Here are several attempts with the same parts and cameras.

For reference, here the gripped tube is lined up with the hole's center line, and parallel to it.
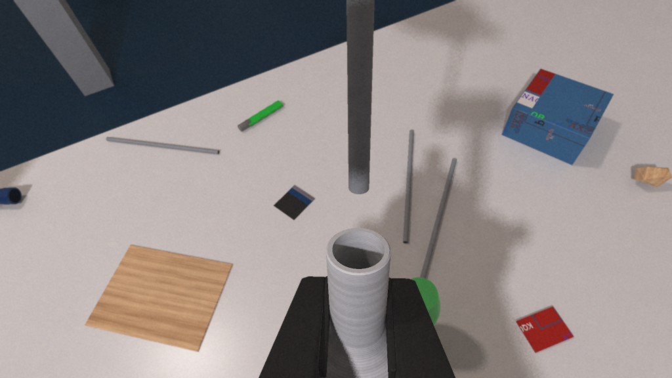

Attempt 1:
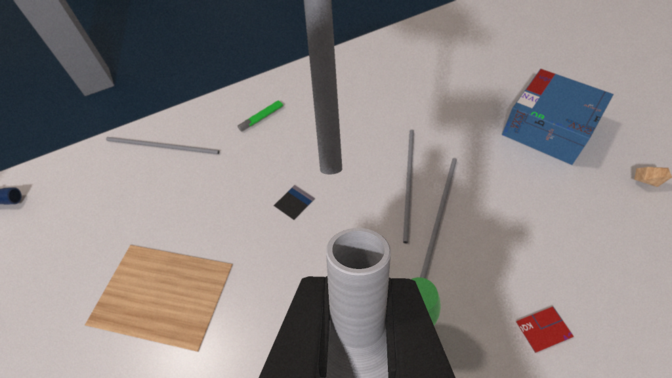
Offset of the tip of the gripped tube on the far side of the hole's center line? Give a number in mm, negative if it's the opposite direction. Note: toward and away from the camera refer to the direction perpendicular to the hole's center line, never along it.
-3.4

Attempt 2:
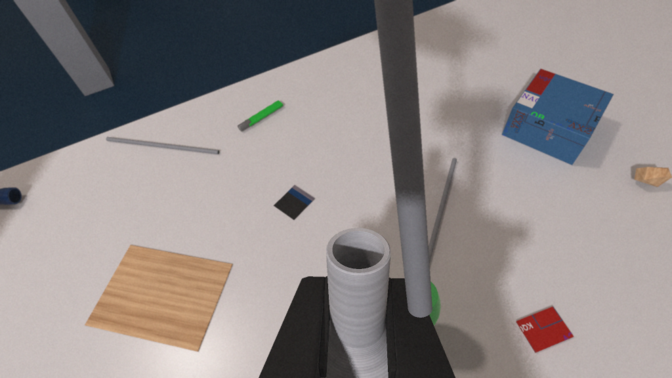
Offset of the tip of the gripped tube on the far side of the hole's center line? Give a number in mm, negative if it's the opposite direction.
-21.7

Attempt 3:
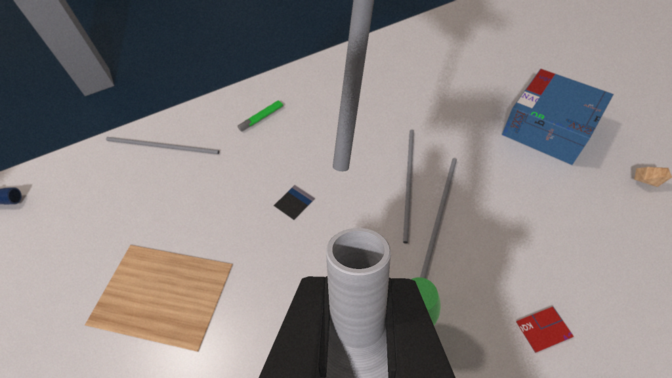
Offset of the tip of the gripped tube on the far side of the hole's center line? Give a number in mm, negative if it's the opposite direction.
20.5
